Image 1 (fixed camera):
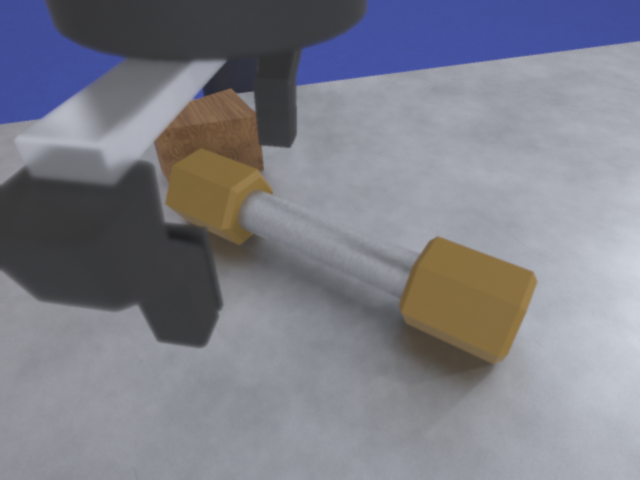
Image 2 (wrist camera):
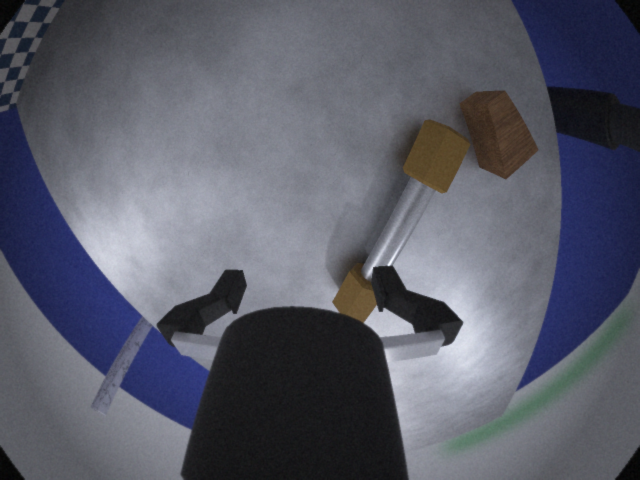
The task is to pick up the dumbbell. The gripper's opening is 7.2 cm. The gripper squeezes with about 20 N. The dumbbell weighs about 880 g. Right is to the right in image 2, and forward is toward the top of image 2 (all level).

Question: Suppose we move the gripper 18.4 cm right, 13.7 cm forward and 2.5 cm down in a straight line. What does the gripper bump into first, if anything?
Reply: Nothing
